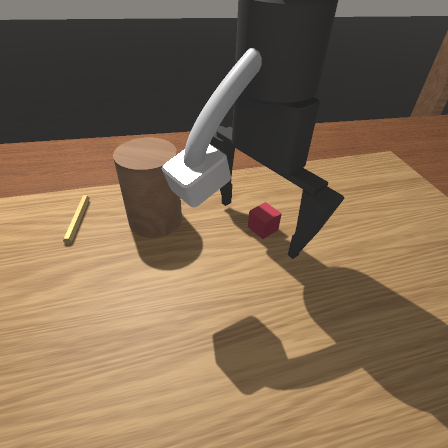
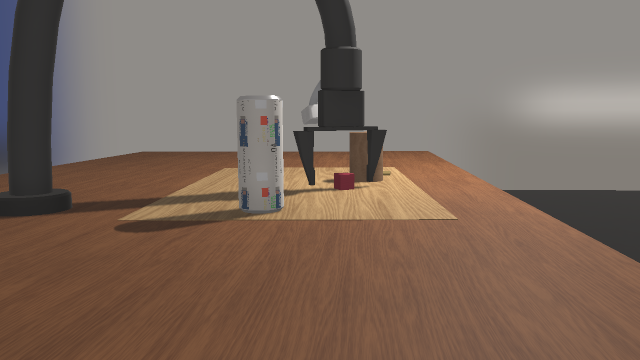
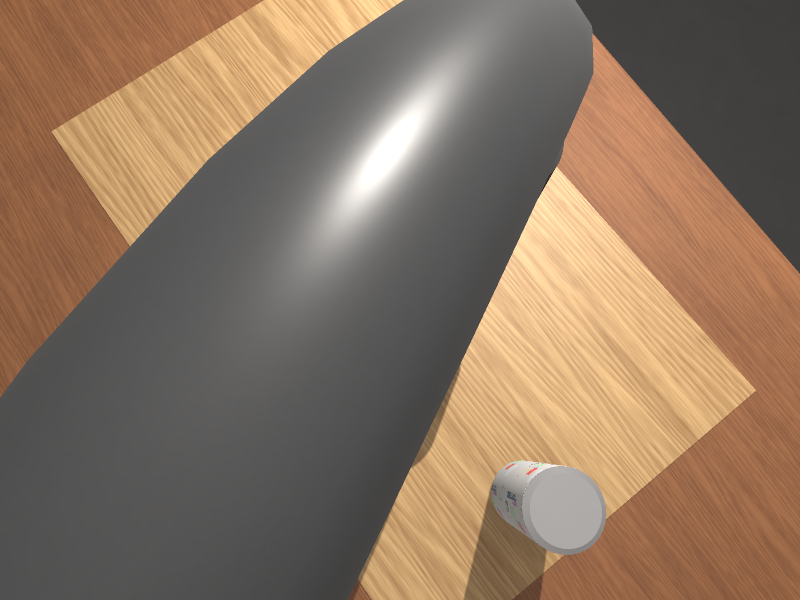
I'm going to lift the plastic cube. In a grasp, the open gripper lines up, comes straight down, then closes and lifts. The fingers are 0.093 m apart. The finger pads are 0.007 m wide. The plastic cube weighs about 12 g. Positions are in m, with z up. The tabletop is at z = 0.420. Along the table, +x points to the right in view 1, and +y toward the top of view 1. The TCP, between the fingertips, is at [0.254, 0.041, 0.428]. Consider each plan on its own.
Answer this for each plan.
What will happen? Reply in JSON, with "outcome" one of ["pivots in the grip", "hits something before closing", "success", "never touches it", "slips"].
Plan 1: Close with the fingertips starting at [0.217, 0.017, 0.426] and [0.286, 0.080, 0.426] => {"outcome": "success"}
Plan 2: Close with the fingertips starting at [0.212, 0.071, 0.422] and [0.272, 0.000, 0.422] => {"outcome": "never touches it"}
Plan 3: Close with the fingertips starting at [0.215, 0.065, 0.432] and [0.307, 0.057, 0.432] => {"outcome": "slips"}
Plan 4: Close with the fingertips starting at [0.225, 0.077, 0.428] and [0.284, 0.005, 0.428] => {"outcome": "success"}
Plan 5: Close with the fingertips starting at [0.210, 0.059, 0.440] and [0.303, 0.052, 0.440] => {"outcome": "slips"}
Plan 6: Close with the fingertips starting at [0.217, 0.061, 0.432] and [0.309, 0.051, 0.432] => {"outcome": "slips"}
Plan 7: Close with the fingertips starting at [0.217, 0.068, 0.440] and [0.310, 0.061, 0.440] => {"outcome": "slips"}
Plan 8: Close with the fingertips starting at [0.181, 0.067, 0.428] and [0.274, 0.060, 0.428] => {"outcome": "hits something before closing"}
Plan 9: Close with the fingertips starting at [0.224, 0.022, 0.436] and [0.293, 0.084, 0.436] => {"outcome": "success"}
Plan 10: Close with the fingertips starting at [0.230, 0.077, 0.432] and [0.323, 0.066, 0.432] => {"outcome": "never touches it"}
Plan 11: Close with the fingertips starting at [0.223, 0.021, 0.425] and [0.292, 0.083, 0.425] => {"outcome": "success"}
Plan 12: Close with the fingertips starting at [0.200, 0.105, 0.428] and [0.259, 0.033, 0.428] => {"outcome": "hits something before closing"}
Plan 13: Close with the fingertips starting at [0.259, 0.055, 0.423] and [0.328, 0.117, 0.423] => {"outcome": "hits something before closing"}
